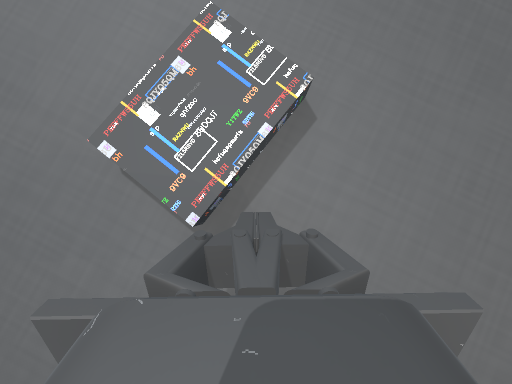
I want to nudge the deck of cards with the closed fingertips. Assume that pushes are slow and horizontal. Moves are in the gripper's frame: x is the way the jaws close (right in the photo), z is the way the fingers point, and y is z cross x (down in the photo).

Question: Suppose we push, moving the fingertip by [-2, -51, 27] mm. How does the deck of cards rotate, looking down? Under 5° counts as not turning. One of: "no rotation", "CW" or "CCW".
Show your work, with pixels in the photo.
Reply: The push goes from [256, 230] to [251, 120].
In the photo, it goes mostly up.
The center of mass is at [206, 116].
The push's line passes right of the center of mass.
Pushing up, right of the center of mass, turns it counterclockwise.
Answer: CCW
